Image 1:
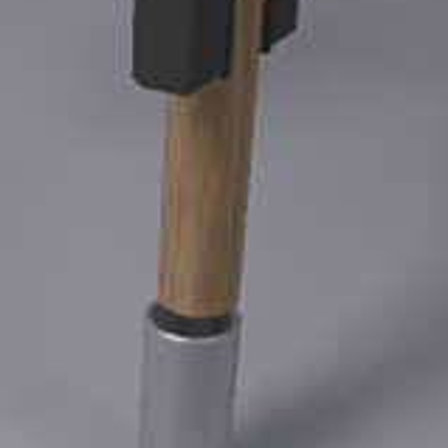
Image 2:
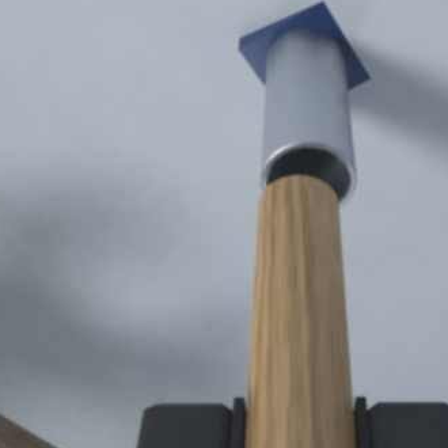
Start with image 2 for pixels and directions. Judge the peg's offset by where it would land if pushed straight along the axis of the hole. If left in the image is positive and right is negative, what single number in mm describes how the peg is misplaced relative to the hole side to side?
+2.2 mm

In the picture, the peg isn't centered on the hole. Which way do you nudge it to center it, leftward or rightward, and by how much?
Rightward, 2.2 mm

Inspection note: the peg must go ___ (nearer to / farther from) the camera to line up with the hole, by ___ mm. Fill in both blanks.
Nearer to, 1.9 mm
